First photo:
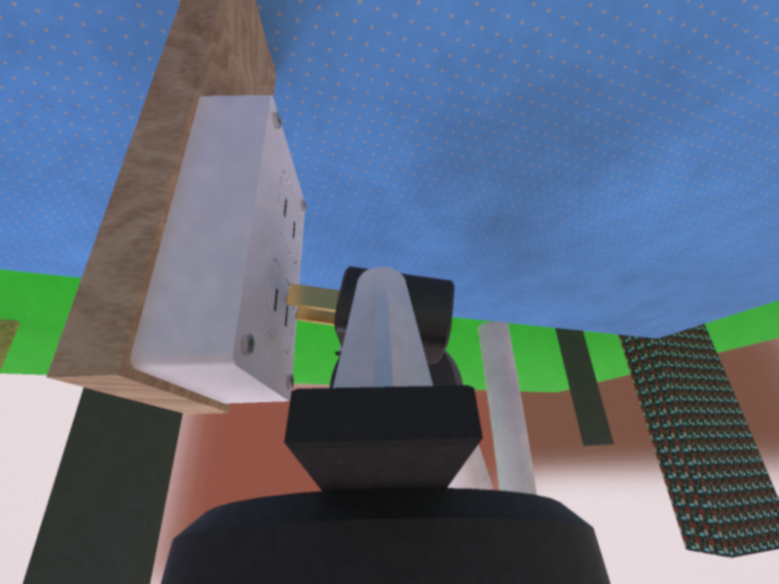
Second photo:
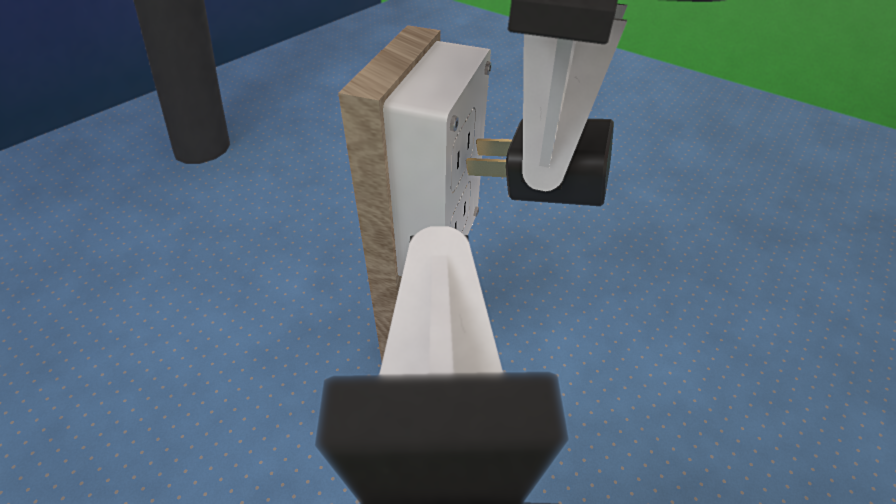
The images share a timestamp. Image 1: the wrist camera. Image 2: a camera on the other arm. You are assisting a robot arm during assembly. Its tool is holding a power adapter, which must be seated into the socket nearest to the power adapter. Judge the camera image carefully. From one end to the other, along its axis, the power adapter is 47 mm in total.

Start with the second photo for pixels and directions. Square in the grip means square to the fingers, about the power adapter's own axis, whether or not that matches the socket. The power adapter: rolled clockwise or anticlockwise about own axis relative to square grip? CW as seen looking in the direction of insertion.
anticlockwise
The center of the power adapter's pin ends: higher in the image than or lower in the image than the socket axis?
lower
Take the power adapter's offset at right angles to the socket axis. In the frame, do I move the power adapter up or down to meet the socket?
up
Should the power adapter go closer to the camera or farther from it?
Closer
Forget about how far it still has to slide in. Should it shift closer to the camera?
Yes
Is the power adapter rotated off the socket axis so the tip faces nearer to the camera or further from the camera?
further
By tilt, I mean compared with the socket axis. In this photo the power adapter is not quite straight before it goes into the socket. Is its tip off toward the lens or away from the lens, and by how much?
Away from the lens, 6°
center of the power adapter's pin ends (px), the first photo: [293, 302]
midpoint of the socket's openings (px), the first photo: [281, 308]
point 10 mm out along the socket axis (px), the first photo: [314, 307]
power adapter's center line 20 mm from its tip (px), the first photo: [357, 311]
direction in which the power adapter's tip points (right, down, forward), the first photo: [-0.99, -0.14, 0.05]
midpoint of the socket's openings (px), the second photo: [463, 150]
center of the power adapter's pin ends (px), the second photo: [472, 156]
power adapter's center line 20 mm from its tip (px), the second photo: [527, 158]
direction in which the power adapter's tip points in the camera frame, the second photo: [-0.93, -0.11, 0.34]
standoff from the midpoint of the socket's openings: 3.3 mm
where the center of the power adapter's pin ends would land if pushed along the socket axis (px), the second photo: [463, 154]
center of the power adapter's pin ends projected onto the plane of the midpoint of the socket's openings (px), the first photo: [282, 302]
